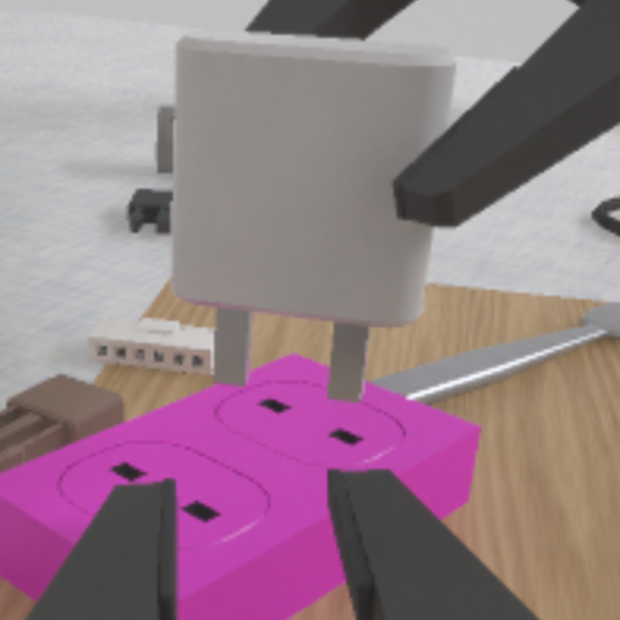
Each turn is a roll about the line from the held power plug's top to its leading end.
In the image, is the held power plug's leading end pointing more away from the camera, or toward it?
Away
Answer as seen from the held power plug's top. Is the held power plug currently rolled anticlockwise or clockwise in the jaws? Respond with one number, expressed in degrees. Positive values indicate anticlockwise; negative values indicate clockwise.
29.7
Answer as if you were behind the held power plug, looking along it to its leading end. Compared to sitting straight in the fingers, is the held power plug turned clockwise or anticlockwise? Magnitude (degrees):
29.7° anticlockwise
